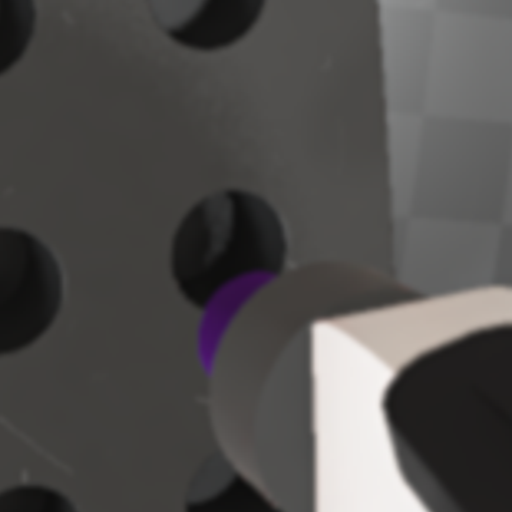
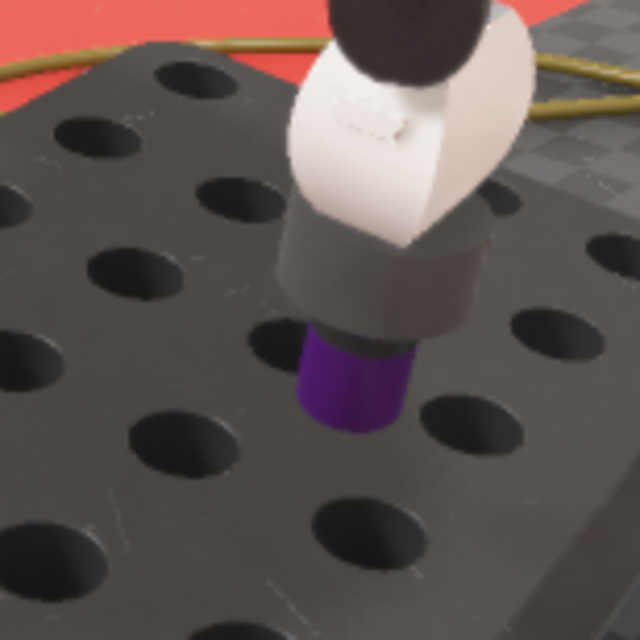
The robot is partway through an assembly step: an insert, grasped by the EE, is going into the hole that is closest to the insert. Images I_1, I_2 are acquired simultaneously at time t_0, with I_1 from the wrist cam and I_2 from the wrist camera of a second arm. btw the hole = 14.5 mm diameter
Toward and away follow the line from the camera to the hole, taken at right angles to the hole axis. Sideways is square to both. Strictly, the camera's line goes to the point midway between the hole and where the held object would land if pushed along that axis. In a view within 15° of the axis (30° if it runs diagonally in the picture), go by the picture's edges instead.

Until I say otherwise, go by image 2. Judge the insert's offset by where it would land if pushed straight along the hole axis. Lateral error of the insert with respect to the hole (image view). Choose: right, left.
Left
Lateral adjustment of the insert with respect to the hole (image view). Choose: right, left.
Right
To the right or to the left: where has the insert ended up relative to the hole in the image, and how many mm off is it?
To the left, 6.2 mm
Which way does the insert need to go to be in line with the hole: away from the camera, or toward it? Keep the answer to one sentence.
It needs to go away from the camera.
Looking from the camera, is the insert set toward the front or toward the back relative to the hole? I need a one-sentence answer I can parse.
It is set toward the front.
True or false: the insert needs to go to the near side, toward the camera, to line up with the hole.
False
